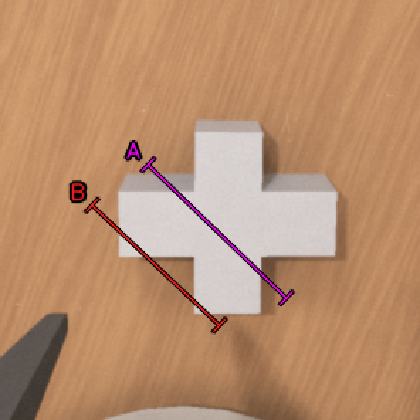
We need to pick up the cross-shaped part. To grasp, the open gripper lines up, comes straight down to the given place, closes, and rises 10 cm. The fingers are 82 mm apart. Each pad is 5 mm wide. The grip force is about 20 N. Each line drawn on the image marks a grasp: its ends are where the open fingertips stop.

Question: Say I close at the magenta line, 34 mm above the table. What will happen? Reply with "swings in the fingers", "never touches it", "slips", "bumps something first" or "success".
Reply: never touches it
